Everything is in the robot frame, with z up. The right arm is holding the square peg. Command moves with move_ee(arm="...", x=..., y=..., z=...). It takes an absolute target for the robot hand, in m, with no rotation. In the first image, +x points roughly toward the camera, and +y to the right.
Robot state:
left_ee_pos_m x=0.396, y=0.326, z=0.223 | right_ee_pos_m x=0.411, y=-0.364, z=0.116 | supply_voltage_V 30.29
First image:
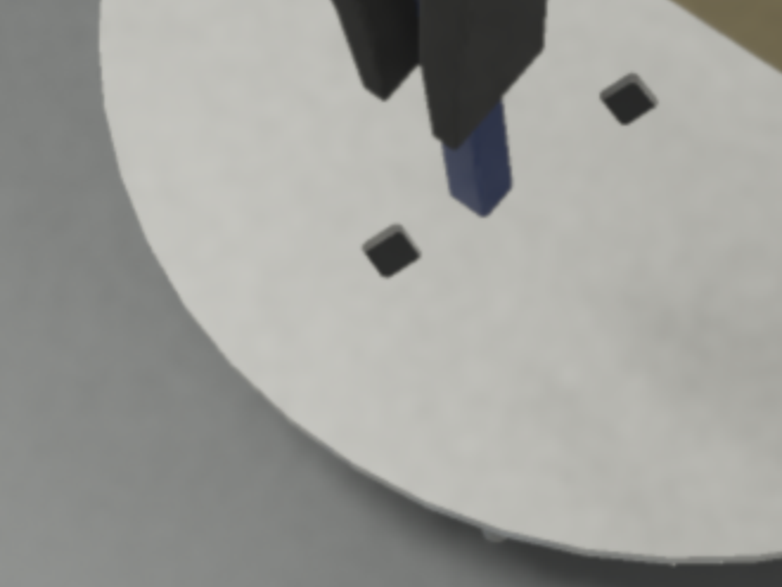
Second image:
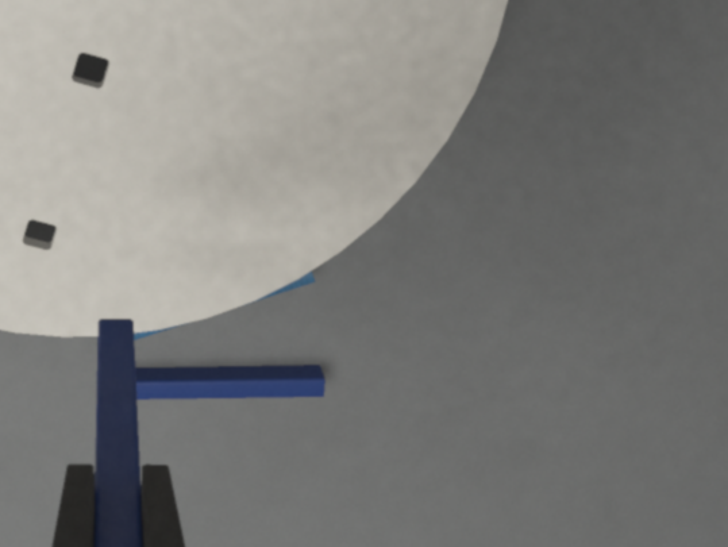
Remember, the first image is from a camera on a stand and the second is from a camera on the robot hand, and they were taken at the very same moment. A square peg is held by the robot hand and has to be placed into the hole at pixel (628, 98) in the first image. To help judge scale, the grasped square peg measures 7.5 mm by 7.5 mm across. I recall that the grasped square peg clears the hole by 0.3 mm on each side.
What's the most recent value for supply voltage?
30.29 V
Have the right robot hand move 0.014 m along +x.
move_ee(arm="right", x=0.425, y=-0.364, z=0.116)
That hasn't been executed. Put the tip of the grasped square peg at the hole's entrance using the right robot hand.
move_ee(arm="right", x=0.375, y=-0.340, z=0.072)
